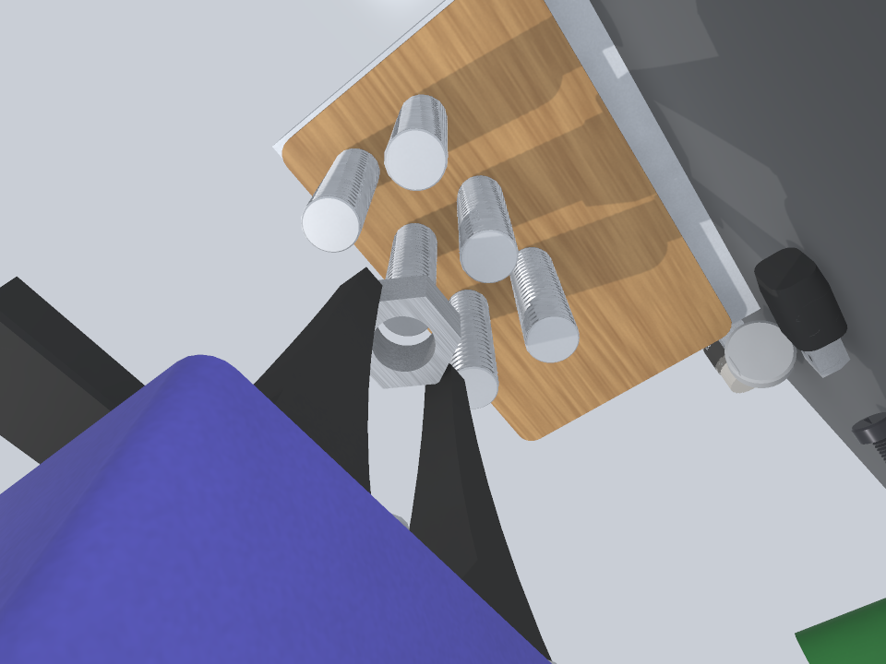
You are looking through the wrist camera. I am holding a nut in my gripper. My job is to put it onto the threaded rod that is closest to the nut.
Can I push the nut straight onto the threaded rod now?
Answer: Yes. It's lined up and straight, so push it straight on.
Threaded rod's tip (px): (407, 313)
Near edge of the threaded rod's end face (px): (409, 290)
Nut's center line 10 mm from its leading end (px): (404, 337)
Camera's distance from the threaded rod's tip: 17.4 cm
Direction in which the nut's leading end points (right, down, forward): [0.00, -0.48, 0.88]
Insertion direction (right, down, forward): [0.00, -0.49, 0.87]
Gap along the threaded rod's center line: 3.9 mm
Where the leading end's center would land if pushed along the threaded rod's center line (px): (407, 313)
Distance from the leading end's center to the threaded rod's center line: 0.0 mm
